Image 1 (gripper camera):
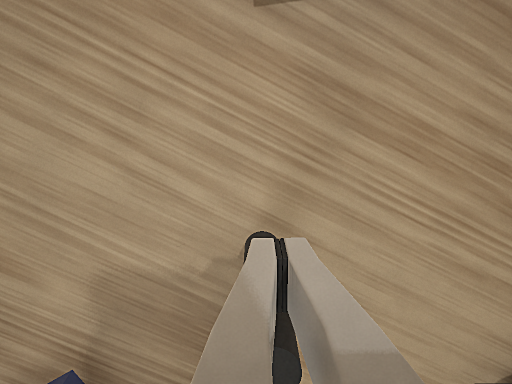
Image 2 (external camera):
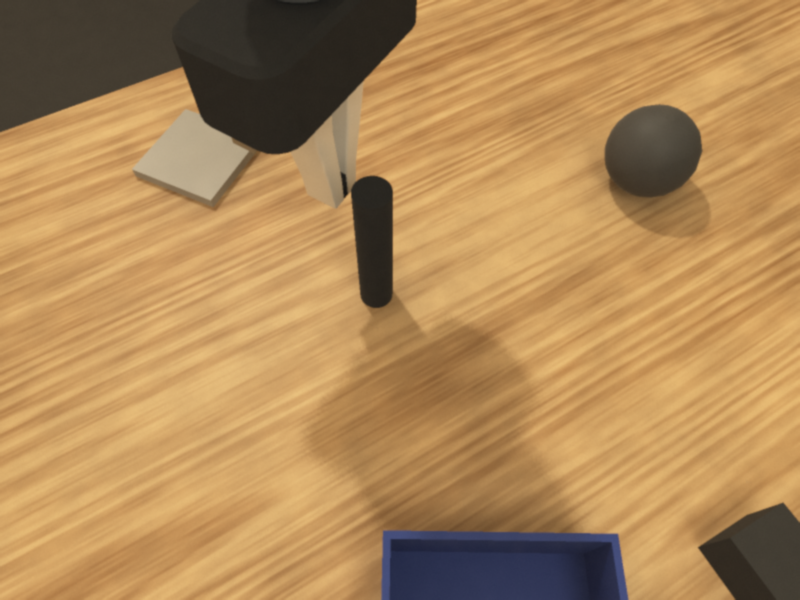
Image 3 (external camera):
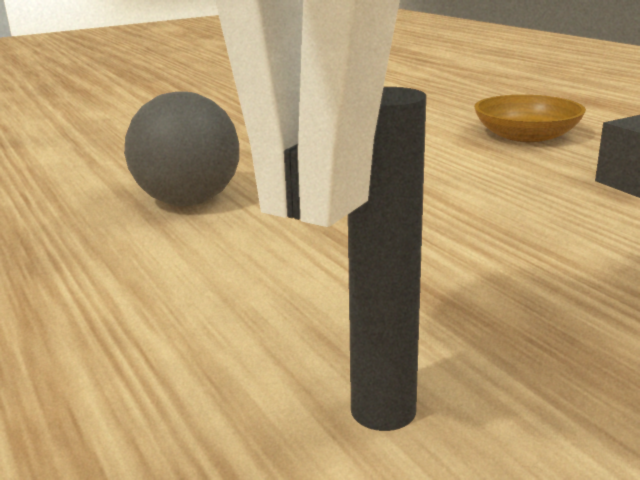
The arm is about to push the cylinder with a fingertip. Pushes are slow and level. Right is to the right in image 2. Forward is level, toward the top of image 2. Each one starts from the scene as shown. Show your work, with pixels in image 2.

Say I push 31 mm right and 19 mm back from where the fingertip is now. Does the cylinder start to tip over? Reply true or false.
Center of mass: [374, 249]
Path: [331, 189] to [382, 215]
The push is 91 mm up, and the edge of the base is 12 mm past the center of mass.
Tipping takes table friction over about 0.1, and most tables have more.
Answer: true

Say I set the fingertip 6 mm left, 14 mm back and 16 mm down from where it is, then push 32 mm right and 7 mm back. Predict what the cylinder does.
Center of mass: [374, 249]
Path: [322, 223] to [373, 233]
The push is 74 mm up, and the edge of the base is 12 mm past the center of mass.
Tipping takes table friction over about 0.2, and most tables have more.
Answer: It starts to tip over.
